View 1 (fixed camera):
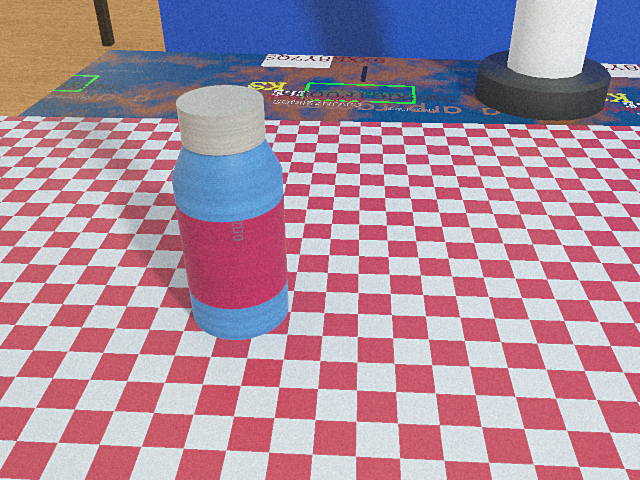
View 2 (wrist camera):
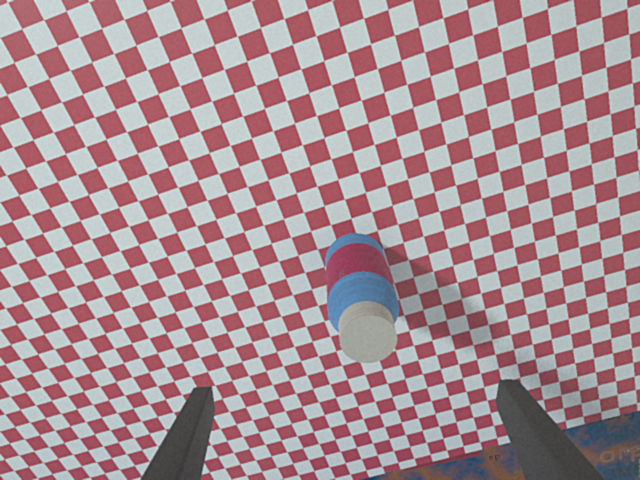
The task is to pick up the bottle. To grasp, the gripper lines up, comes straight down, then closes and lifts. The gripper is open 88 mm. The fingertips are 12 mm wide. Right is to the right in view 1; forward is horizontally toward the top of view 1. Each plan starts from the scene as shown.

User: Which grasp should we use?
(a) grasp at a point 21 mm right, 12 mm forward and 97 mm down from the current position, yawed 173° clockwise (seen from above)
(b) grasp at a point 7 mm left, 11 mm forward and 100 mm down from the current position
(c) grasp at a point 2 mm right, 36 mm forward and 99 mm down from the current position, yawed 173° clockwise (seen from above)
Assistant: (c)
